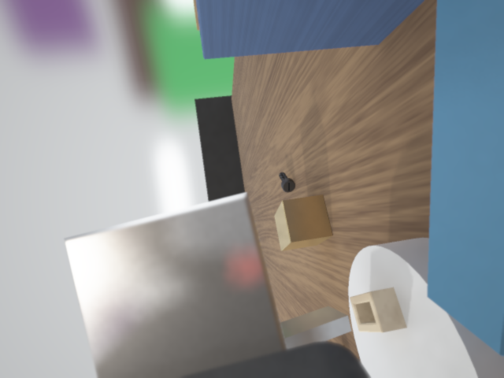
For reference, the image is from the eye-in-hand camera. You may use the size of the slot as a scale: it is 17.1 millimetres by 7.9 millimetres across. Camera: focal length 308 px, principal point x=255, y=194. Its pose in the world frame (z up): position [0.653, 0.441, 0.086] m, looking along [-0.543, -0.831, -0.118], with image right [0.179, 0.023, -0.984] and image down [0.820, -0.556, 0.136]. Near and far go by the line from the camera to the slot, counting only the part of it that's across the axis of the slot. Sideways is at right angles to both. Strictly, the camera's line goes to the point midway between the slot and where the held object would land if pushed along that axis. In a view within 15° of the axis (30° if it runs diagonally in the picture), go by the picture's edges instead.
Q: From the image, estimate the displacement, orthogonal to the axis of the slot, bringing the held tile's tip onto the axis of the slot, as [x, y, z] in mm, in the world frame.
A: [1.0, 5.9, 0.0]
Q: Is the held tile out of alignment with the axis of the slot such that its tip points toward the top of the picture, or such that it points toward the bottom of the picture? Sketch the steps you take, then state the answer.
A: Tip at x=339, y=317
20 mm back along its center line: x=298, y=332
If it were straight, that would be at x=294, y=326
The difference has a component of 6.8 px toward the bottom of the picture
At about 2.63 px/mm, that's 6.8 / 2.63 = 2.6 mm
Its tail end leans asin(2.6 / 20) = 7° that way, so its tip points toward the top of the picture
=> Up
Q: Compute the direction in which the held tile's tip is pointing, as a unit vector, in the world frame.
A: [-0.15, -0.12, -0.98]
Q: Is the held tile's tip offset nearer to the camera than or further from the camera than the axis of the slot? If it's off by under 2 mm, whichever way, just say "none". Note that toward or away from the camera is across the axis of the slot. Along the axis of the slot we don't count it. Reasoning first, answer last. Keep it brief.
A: Tip at x=339, y=317, slot at x=363, y=313
Gap along the axis ≈ 8.7 mm
Pushed straight in, it lands at x=358, y=313
Its miss has a component of 5.2 px further from the camera
Scale that way ≈ 0.86 px/mm
Offset = 5.2 / 0.86 = 6.0 mm
=> Further
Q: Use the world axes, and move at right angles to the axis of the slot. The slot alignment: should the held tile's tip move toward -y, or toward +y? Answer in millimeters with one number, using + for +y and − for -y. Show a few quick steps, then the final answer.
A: Move toward the bottom of the picture ≈ 0.0 mm, along [0.99, -0.16, 0.00]
Move further from the camera ≈ -6.0 mm, along [-0.16, -0.99, 0.00]
y: 0.0 × -0.16 + -6.0 × -0.99 = 5.9 mm
=> 5.9
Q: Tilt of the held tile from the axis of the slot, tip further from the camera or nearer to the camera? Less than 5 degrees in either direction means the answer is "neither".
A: Further
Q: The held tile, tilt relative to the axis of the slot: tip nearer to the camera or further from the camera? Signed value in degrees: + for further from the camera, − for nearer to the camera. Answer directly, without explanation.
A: 8
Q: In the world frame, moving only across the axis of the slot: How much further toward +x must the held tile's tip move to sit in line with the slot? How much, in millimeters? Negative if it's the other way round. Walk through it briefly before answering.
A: Move toward the bottom of the picture ≈ 0.0 mm, along [0.99, -0.16, 0.00]
Move further from the camera ≈ -6.0 mm, along [-0.16, -0.99, 0.00]
x: 0.0 × 0.99 + -6.0 × -0.16 = 1.0 mm
=> 1.0
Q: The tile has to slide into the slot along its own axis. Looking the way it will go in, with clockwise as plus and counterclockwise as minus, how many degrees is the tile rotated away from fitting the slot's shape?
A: +20°
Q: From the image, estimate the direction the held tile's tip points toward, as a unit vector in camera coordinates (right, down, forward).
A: [0.94, -0.19, 0.30]
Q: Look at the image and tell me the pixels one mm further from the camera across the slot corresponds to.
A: 0.9
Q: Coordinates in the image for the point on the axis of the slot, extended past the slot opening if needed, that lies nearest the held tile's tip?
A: x=344, y=316
